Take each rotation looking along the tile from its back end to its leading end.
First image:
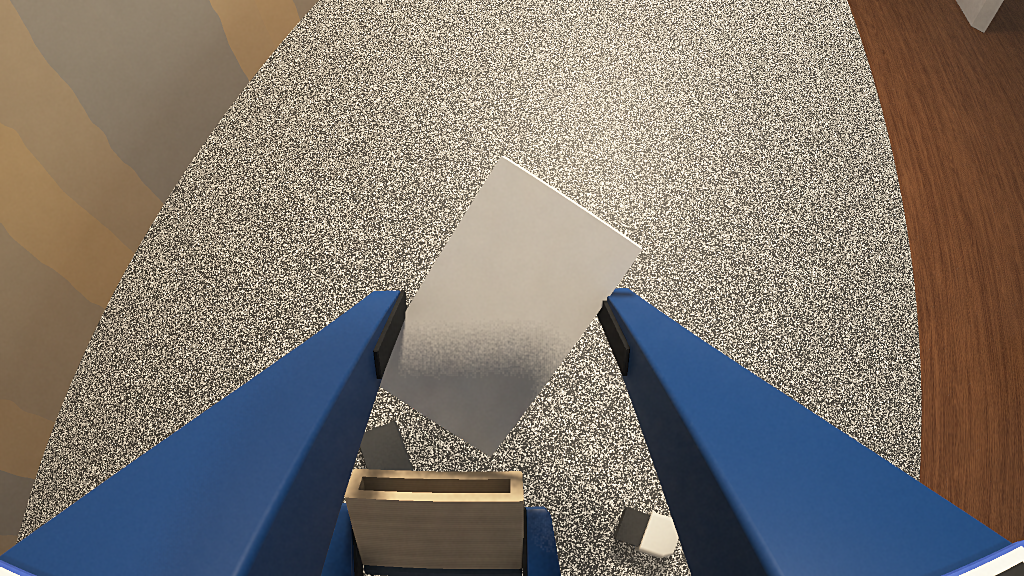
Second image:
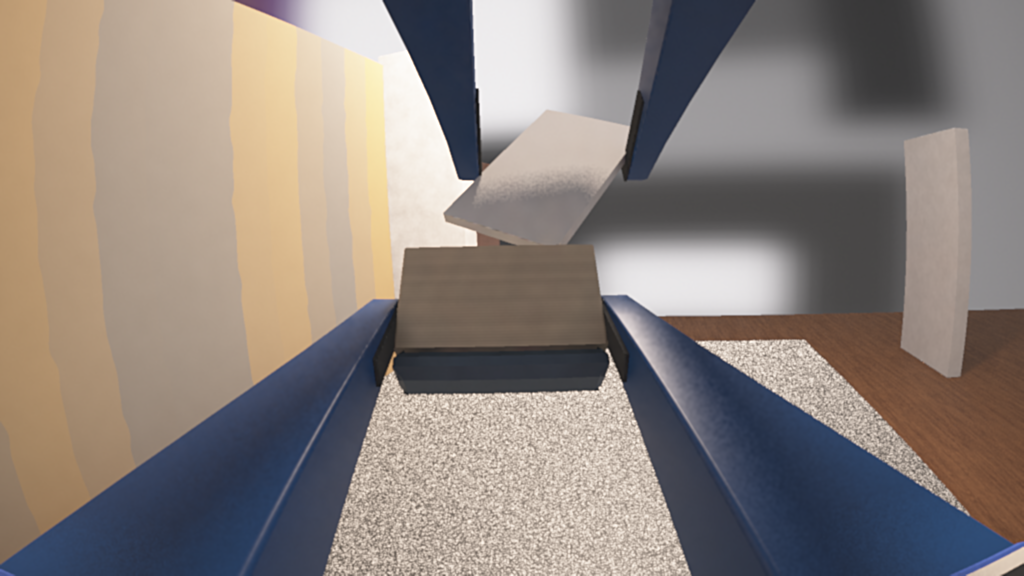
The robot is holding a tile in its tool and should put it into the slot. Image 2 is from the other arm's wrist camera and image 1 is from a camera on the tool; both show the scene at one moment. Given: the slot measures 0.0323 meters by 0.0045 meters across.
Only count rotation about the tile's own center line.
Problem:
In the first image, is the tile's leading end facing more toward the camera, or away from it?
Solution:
Away
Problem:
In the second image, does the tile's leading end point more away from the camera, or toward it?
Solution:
Toward
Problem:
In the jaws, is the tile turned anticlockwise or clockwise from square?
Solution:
Clockwise
